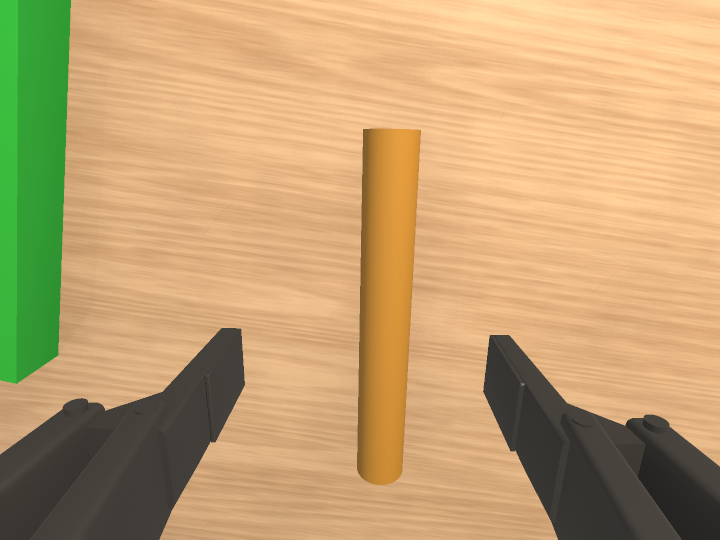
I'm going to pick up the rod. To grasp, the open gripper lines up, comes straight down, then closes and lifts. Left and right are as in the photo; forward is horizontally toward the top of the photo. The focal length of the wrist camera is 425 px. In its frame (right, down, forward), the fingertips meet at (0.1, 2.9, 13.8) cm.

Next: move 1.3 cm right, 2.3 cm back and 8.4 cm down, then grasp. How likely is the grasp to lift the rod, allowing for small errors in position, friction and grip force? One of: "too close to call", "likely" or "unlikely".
likely

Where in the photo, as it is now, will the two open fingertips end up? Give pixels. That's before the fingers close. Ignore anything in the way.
(315, 320) and (465, 323)

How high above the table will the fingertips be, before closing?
1.5 cm
